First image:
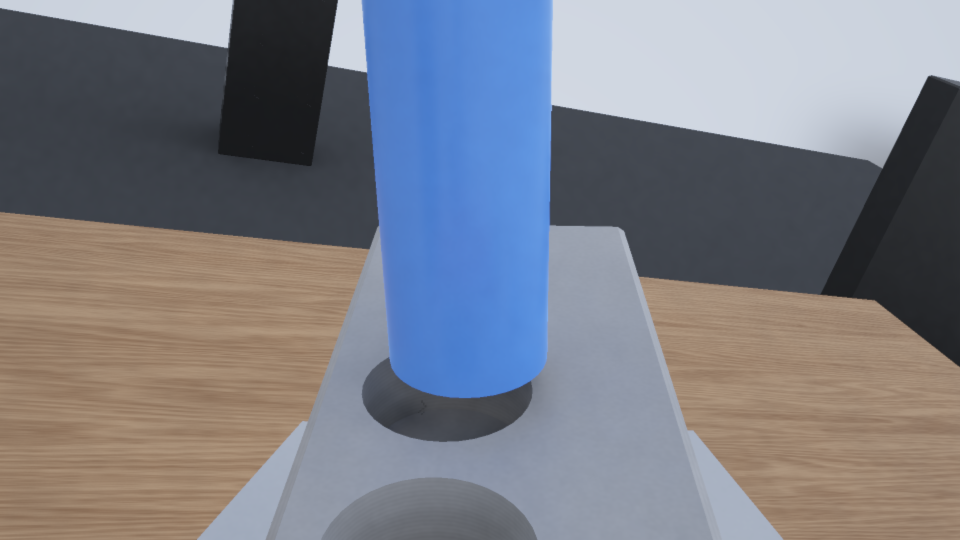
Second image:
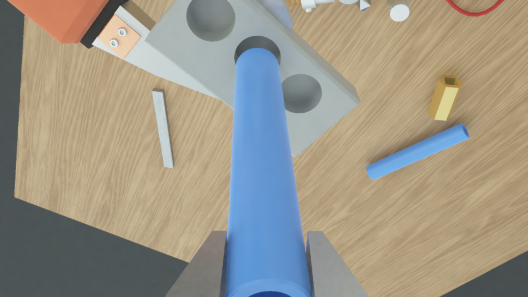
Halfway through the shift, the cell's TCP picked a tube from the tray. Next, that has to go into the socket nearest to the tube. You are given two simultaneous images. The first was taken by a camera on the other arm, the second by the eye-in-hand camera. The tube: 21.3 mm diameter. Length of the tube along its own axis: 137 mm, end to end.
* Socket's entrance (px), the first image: (447, 387)
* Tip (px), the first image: (468, 353)
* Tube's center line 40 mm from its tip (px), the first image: (459, 52)
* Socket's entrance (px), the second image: (257, 58)
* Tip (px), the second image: (257, 68)
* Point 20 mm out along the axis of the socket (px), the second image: (256, 75)
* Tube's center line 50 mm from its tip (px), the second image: (259, 121)
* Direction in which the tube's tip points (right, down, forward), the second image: [-0.03, -0.57, 0.82]
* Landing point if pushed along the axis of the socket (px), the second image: (257, 65)
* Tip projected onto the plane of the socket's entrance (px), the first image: (468, 378)
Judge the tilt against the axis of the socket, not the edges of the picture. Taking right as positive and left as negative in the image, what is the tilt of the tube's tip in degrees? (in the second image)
-2°
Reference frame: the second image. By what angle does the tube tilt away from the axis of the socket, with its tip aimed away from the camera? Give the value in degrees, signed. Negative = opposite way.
0
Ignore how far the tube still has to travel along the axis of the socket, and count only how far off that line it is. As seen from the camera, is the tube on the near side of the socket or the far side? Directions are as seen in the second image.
far
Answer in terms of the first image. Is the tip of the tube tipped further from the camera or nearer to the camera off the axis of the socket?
Nearer
